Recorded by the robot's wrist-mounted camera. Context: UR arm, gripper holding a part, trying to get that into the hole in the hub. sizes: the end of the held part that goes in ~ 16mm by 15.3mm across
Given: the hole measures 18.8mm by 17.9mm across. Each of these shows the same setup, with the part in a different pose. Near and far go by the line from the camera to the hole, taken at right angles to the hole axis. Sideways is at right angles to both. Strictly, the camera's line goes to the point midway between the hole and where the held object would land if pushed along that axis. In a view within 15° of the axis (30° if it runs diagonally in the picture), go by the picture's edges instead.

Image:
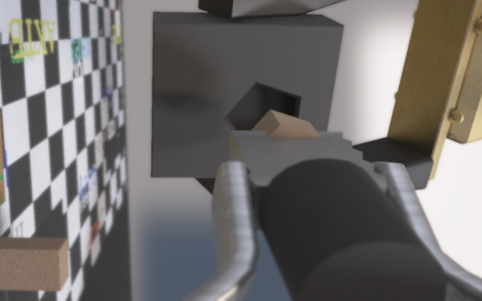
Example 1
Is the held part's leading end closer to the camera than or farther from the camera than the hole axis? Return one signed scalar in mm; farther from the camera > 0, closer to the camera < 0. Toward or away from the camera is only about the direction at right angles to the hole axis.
0.0

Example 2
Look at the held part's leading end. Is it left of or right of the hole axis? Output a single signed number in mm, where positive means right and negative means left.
0.0

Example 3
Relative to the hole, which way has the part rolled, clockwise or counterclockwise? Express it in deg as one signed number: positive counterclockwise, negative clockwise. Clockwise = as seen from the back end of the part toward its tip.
0

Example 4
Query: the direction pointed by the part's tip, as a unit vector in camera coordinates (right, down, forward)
[-0.02, -0.34, 0.94]

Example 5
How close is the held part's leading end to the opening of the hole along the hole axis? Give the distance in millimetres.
12.0 mm

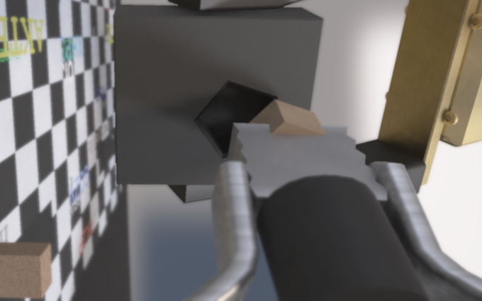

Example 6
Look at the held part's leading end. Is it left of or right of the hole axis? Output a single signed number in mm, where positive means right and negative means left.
7.8

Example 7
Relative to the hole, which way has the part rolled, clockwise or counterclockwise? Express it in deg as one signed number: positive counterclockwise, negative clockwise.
-1

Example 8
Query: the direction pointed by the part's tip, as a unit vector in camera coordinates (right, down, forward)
[-0.01, -0.51, 0.86]

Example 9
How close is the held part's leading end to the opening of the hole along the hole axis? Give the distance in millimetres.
3.6 mm

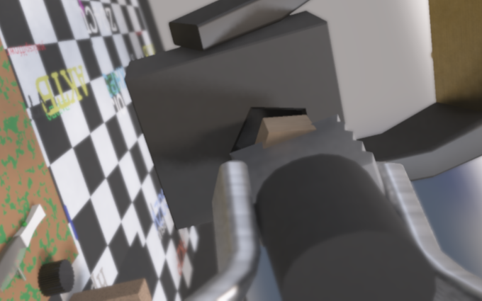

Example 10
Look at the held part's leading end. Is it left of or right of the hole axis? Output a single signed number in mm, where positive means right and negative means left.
2.1

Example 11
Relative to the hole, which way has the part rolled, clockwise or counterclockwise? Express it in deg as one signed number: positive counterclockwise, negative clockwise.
7

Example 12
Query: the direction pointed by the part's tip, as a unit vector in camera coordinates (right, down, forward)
[0.06, -0.30, 0.95]

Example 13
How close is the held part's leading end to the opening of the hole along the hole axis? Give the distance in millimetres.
1.2 mm

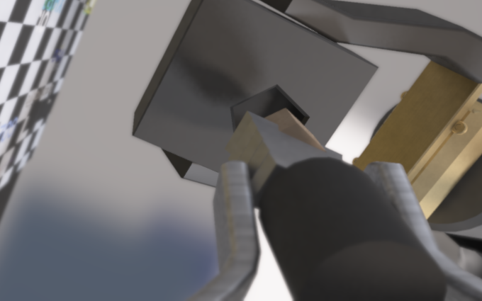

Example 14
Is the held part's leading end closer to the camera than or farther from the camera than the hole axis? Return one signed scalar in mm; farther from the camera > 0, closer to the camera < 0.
0.0

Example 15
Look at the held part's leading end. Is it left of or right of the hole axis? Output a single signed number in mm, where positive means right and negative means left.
0.0

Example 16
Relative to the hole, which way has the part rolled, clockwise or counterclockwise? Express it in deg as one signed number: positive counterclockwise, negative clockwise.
0

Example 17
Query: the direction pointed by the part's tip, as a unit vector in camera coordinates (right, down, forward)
[-0.02, -0.34, 0.94]

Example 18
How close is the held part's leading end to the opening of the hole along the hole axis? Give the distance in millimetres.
8.6 mm

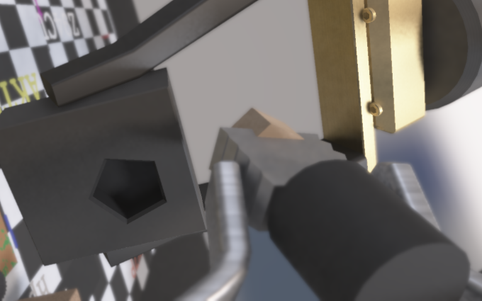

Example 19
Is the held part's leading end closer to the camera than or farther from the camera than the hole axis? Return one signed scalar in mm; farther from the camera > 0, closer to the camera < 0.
-13.5

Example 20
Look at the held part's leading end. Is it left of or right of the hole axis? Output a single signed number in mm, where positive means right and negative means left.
32.1

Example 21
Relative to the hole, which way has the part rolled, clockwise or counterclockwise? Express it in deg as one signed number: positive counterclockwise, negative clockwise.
-26

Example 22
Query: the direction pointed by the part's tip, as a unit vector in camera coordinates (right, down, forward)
[-0.27, -0.36, 0.89]

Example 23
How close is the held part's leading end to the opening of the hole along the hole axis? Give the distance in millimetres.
6.6 mm

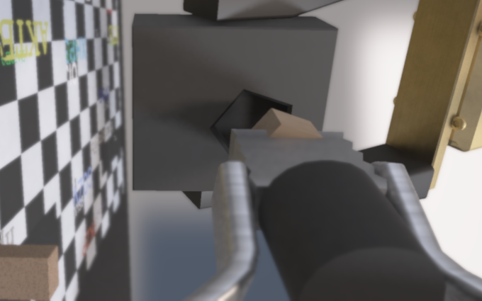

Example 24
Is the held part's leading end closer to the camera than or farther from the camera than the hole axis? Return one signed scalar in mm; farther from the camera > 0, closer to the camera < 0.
2.8

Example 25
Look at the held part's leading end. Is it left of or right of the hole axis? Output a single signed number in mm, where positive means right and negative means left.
3.9

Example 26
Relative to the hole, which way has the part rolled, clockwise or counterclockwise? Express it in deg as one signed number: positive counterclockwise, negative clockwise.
-1

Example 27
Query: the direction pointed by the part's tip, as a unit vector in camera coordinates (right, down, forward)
[-0.02, -0.36, 0.93]

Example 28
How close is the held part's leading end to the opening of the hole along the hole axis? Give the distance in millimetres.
4.2 mm

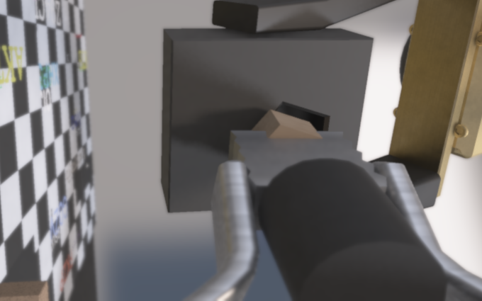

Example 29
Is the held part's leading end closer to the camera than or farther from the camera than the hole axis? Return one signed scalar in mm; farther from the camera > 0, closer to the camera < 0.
-3.8

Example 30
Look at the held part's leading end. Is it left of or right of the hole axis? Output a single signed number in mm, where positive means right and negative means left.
-2.2

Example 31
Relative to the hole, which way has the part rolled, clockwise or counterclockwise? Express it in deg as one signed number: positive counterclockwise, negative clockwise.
0

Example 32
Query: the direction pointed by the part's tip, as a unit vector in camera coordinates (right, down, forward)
[-0.02, -0.34, 0.94]

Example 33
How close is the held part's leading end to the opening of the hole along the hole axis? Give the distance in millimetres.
0.9 mm
